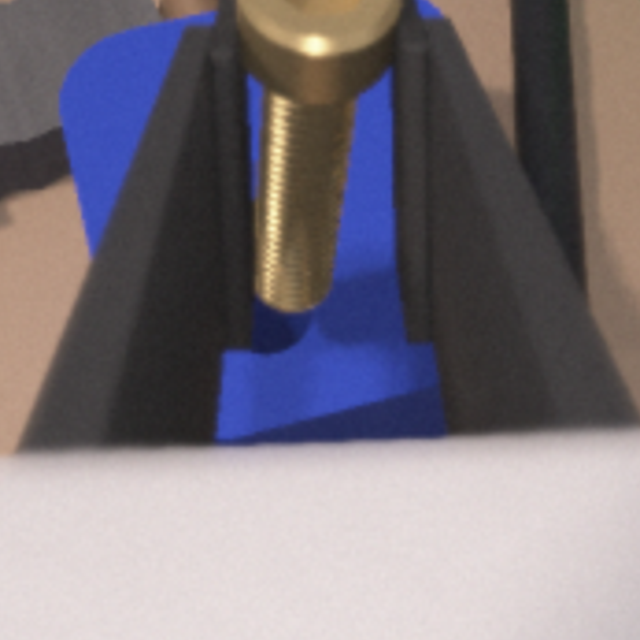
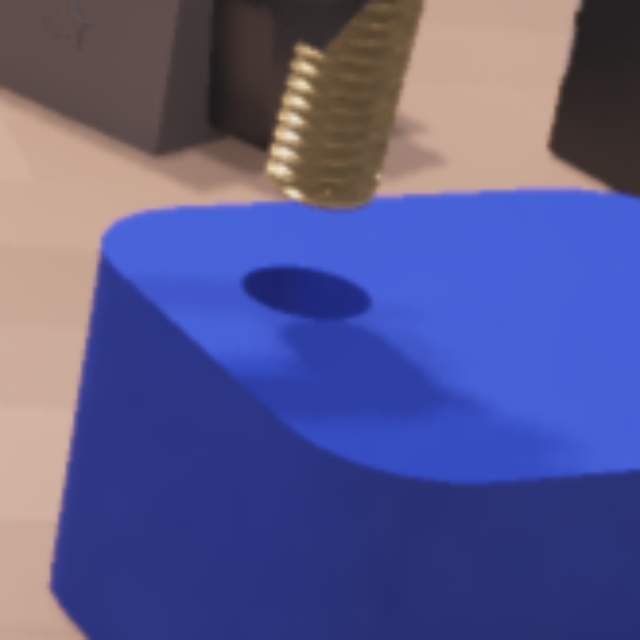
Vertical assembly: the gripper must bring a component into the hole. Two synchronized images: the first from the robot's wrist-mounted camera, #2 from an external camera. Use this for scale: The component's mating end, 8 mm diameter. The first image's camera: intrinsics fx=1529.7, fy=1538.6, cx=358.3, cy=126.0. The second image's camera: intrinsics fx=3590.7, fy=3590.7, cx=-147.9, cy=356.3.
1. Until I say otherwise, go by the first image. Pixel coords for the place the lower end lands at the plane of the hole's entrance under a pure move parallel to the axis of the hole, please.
[294, 324]
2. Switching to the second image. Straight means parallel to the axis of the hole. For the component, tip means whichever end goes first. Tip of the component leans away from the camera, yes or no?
Yes
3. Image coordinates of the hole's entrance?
[306, 292]
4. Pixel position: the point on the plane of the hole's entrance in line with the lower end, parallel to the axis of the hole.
[297, 308]
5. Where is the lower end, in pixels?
[319, 187]
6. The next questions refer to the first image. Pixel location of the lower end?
[292, 279]
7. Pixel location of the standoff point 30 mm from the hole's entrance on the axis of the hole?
[252, 144]
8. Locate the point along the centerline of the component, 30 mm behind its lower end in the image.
[311, 81]
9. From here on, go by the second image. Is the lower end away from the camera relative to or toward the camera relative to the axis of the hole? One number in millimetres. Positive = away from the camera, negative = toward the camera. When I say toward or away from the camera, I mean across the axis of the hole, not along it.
-3.1
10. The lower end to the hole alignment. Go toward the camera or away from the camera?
Away
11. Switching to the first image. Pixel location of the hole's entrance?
[266, 312]
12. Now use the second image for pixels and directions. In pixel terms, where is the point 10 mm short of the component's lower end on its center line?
[352, 56]
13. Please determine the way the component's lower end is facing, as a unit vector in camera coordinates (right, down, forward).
[-0.16, 0.87, 0.47]
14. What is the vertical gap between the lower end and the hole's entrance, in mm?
9.2 mm
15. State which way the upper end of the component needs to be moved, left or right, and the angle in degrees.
Left, 4 degrees
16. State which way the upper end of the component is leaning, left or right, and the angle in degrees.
Right, 4 degrees
